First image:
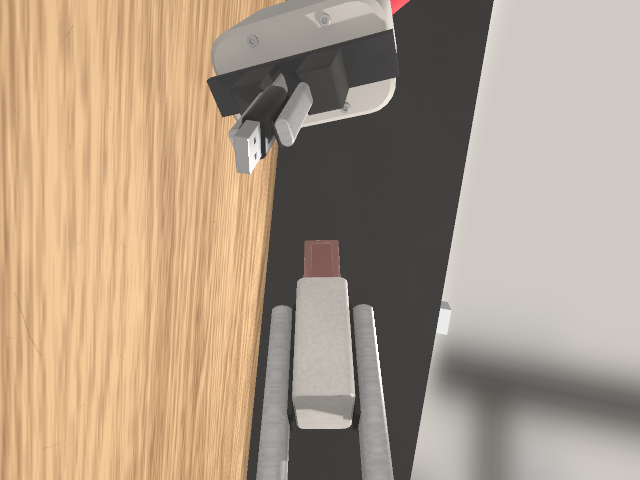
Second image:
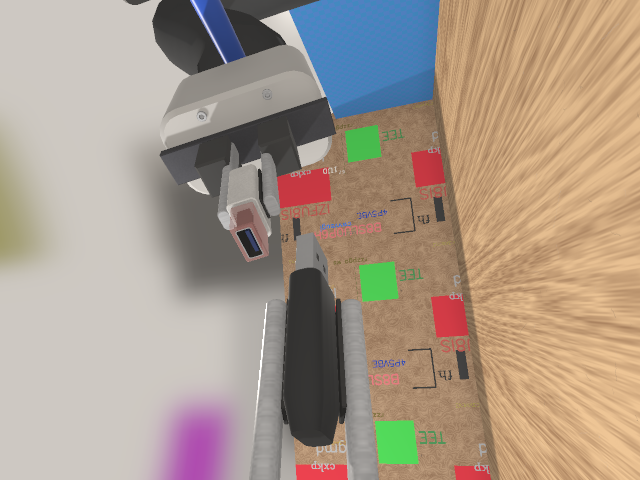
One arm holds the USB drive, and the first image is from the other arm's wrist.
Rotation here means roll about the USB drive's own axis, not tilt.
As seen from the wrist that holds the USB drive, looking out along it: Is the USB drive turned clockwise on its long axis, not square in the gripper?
no

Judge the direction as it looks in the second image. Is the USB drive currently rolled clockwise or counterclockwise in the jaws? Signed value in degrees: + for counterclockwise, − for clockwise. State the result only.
19

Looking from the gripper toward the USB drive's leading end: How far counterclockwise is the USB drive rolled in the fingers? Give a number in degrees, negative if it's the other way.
19
